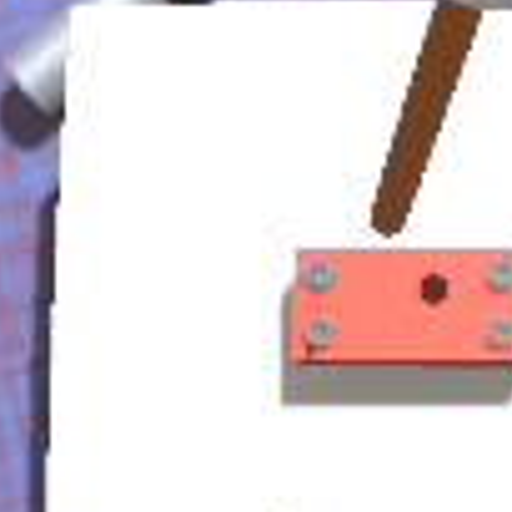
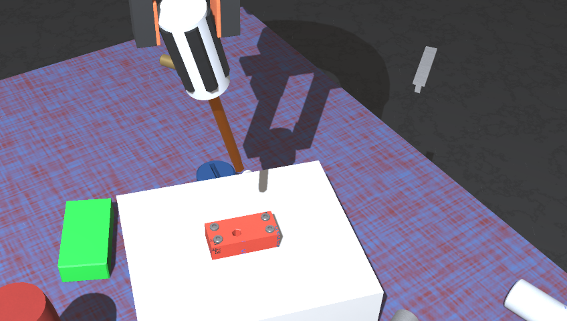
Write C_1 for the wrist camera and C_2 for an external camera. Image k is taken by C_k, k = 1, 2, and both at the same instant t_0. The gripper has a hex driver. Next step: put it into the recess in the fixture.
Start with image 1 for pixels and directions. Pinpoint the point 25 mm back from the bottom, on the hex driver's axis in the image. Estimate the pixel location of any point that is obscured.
[409, 153]

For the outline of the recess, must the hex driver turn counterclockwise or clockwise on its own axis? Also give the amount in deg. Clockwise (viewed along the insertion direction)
Unclear from this view: probably between 20° clockwise and 13° counterclockwise. I'd look again from closer, or from another side.

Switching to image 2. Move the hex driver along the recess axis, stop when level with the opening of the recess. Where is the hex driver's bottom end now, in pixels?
[240, 234]

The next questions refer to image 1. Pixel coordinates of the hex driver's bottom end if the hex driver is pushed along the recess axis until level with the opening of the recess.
[424, 277]

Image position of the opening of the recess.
[433, 289]

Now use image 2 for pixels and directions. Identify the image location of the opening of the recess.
[236, 232]

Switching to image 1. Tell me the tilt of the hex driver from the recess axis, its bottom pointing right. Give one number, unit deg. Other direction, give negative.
-14

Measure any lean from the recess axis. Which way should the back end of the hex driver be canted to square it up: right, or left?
It should be canted left.

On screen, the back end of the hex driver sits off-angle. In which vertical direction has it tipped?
Up

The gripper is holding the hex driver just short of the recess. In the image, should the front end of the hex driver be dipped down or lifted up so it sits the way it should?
up

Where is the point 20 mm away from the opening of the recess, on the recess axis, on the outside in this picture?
[422, 274]

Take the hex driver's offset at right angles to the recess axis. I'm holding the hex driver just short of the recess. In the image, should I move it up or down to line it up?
down

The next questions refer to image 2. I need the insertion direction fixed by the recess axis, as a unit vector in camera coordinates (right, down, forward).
[-0.04, 0.74, 0.67]

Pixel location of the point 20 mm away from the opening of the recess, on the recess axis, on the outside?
[236, 211]

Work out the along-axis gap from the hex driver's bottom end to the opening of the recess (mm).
60

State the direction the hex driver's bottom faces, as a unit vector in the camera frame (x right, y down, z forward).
[0.14, 0.52, 0.84]

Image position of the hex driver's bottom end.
[239, 168]

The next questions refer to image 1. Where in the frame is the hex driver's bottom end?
[386, 221]

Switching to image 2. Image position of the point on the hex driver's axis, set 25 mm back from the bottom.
[231, 146]
